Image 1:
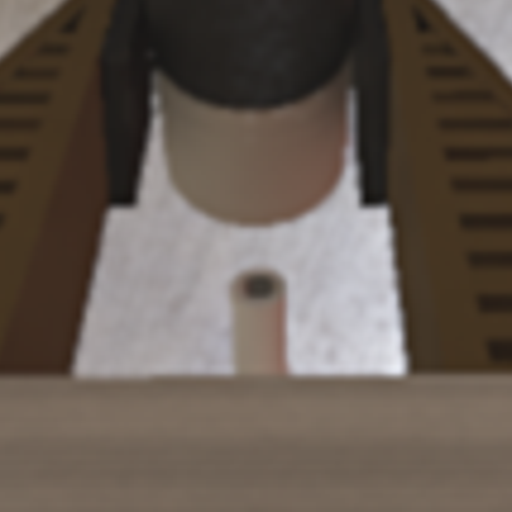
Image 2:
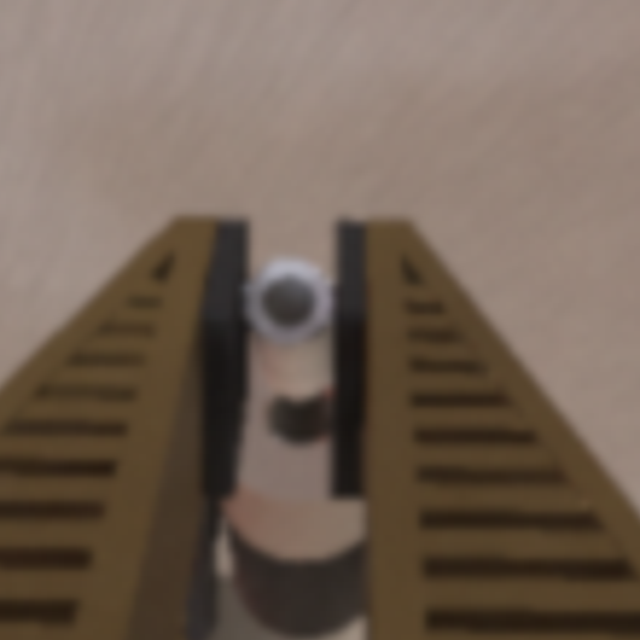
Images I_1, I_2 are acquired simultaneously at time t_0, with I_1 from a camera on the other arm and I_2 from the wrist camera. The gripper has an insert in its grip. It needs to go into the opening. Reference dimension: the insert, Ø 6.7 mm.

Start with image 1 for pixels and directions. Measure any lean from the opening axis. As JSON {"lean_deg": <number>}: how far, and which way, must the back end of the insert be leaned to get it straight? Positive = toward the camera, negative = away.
{"lean_deg": -15}
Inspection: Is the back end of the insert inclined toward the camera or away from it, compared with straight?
The back end is inclined 15° toward the camera.
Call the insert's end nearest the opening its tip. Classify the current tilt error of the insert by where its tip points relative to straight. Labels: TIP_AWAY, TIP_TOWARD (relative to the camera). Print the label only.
TIP_AWAY
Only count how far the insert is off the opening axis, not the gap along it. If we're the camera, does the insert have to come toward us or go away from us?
away from us
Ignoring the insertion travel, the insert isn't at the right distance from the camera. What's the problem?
It's too close to the camera.
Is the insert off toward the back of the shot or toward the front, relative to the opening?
Toward the front
